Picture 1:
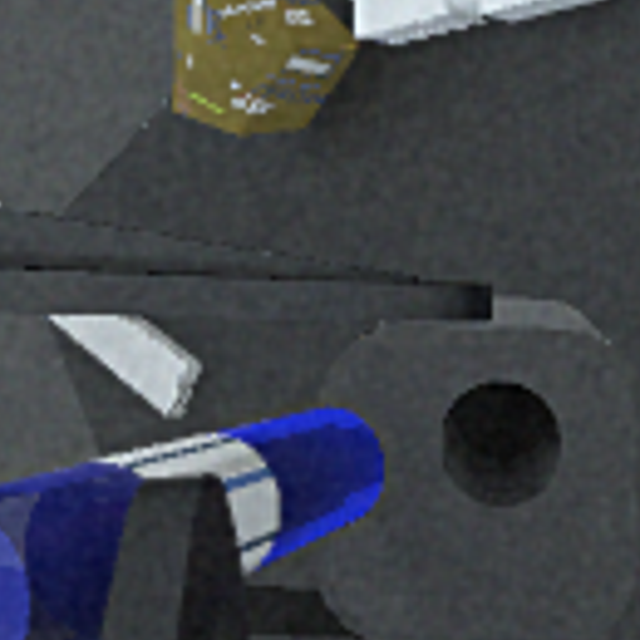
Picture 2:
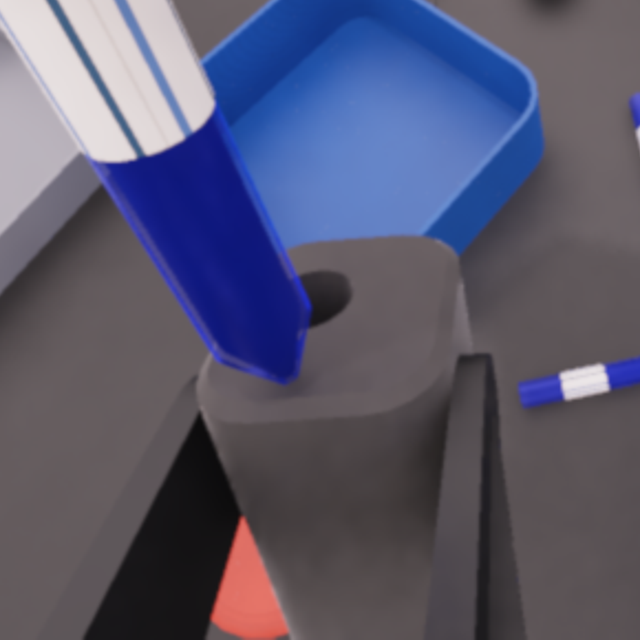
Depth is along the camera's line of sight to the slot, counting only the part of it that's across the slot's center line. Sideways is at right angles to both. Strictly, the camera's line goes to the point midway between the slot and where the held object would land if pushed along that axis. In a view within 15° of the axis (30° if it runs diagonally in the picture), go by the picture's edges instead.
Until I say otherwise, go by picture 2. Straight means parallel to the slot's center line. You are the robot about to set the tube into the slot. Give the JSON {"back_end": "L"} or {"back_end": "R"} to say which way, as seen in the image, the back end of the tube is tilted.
{"back_end": "L"}

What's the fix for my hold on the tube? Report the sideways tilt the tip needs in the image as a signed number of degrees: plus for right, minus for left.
-6°

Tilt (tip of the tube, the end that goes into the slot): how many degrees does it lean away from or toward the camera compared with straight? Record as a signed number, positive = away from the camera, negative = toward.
10°

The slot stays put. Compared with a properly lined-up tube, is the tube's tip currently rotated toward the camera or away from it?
The tip is rotated 10° away from the camera.

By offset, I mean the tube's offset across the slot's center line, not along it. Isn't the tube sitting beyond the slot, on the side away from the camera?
No

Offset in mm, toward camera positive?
13 mm

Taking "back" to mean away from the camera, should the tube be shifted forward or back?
back

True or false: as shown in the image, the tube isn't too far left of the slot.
False

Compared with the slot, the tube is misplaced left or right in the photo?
Left

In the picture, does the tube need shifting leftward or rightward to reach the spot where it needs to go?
It needs shifting rightward.
